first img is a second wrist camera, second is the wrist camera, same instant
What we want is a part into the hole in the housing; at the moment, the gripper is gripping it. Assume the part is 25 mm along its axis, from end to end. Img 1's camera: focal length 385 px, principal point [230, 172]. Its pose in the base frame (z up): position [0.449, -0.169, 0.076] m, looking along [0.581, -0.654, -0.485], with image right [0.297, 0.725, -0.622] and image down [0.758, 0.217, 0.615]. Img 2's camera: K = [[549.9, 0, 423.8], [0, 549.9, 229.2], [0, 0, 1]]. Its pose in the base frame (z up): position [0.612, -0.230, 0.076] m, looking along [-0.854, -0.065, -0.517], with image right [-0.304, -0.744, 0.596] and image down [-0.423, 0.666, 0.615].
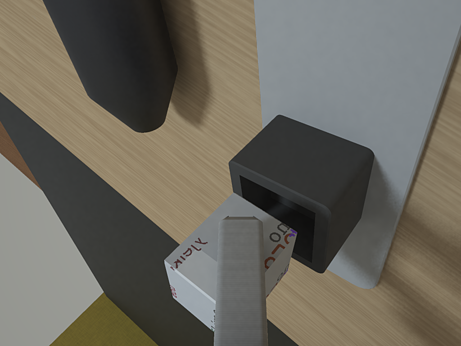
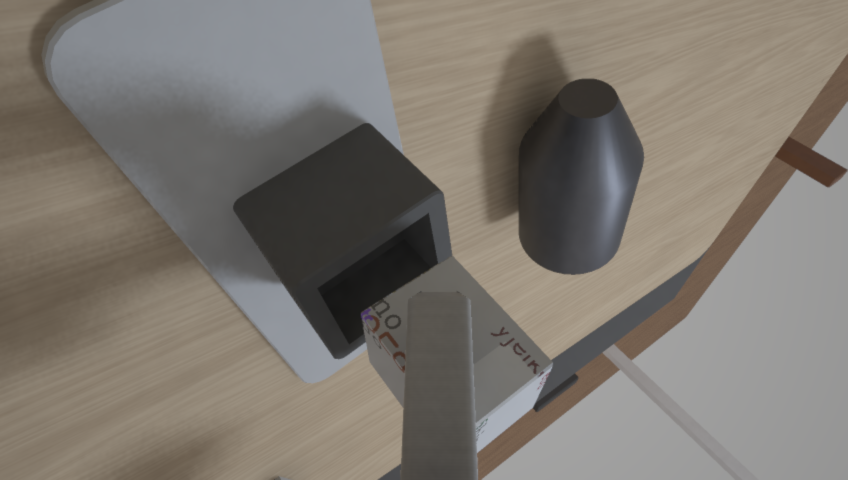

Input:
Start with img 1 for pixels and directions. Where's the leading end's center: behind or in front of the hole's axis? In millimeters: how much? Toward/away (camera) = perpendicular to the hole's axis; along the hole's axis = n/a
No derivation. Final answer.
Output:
1.4 mm in front
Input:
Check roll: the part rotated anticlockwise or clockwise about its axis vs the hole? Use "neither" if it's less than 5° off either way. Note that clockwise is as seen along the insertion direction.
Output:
Clockwise
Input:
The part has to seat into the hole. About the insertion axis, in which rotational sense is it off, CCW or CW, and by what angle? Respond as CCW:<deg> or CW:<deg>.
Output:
CW:7
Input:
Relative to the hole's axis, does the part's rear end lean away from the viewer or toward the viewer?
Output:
Toward
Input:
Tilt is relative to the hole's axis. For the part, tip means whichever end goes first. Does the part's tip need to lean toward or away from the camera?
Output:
It needs to lean toward the camera.
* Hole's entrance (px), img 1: [276, 219]
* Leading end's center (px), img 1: [262, 231]
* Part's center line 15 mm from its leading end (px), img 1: [225, 273]
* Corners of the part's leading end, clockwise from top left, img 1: [234, 191], [298, 231], [288, 269], [233, 232]
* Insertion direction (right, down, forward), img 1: [0.62, -0.62, 0.48]
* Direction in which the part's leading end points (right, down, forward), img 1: [0.63, -0.58, 0.52]
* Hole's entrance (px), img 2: [386, 282]
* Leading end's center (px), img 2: [408, 309]
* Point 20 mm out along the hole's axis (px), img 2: [454, 363]
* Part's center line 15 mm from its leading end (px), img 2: [460, 372]
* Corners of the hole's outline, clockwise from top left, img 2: [317, 288], [428, 212], [440, 278], [349, 344]
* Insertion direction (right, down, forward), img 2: [-0.60, -0.62, 0.52]
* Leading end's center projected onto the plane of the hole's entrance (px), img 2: [388, 286]
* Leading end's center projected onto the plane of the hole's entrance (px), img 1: [275, 215]
